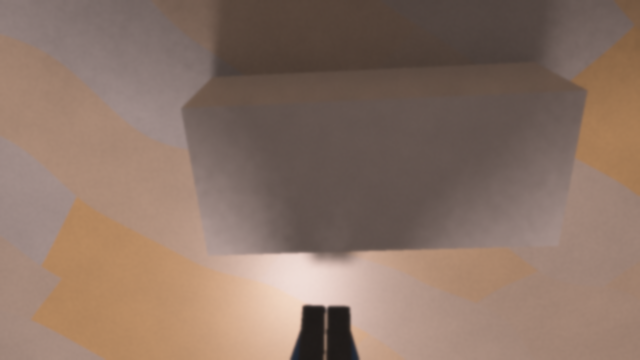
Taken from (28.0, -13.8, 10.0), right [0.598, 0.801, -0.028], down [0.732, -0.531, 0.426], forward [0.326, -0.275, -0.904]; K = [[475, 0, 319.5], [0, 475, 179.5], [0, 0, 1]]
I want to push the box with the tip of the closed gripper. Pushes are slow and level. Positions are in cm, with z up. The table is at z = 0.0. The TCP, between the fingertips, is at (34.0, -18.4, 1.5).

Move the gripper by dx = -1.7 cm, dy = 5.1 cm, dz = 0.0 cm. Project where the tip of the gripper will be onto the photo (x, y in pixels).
(490, 138)

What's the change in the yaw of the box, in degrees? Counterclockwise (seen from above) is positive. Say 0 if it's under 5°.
33
